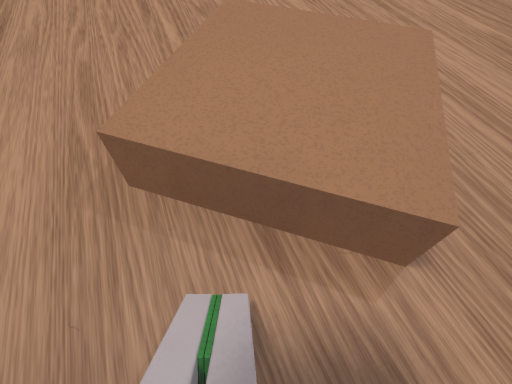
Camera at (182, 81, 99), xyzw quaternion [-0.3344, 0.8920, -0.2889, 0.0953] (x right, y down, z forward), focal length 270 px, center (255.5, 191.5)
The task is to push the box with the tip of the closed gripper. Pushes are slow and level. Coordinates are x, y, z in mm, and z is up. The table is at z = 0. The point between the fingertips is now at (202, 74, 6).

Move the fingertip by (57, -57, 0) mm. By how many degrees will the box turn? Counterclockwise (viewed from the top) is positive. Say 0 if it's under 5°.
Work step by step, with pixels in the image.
The push goes from (217, 311) to (218, 135).
In the image, it goes mostly up.
The center of mass is at (295, 100). Projected to the push's height, it's at (292, 116).
The push's line passes left of the center of mass.
Pushing up, left of the center of mass, turns it clockwise.
Answer: -19

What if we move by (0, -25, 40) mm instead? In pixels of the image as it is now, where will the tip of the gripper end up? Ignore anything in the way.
(275, 191)
